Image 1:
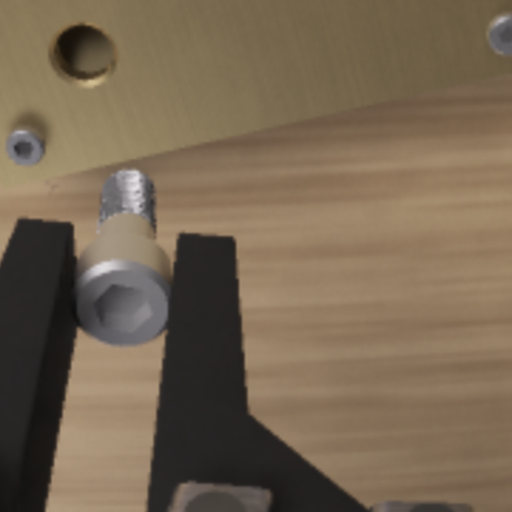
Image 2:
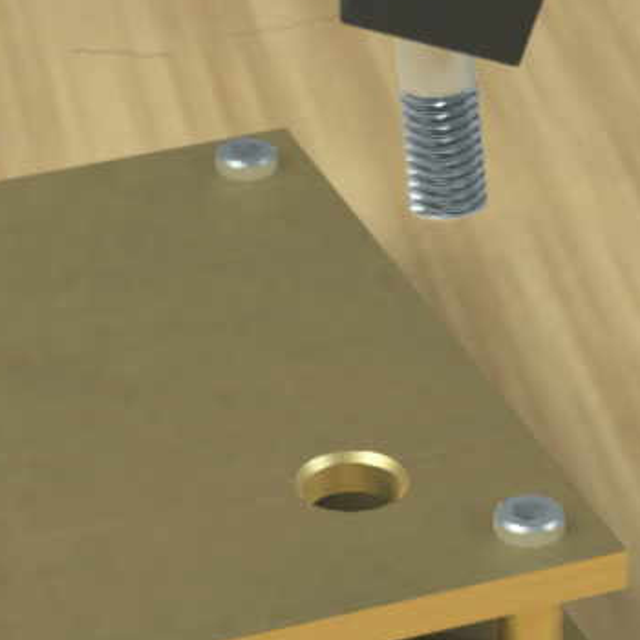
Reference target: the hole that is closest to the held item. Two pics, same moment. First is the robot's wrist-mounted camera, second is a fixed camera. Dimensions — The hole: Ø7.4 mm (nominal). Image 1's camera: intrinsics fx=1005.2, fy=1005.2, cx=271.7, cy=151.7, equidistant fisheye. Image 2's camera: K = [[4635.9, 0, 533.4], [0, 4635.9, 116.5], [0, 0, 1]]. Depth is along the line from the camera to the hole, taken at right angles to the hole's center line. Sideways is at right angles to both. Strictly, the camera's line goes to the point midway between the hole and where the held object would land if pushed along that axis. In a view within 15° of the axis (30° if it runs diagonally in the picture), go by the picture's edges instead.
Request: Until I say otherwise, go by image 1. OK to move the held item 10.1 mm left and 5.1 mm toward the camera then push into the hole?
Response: No. Swing the held item's rear end 4 degrees left and 6 degrees away from the camera, pivoting on its tip. Then make that move, and push it straight in.
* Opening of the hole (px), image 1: [83, 54]
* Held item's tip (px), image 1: [128, 192]
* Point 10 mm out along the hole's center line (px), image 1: [67, 88]
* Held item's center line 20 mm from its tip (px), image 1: [123, 291]
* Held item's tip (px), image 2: [449, 207]
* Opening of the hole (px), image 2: [351, 481]
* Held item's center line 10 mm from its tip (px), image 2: [438, 83]
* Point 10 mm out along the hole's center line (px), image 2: [350, 366]
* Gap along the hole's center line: 18.7 mm
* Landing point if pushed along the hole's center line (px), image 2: [449, 421]
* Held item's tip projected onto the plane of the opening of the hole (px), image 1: [148, 117]

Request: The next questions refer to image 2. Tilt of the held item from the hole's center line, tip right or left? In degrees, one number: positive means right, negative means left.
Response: 4
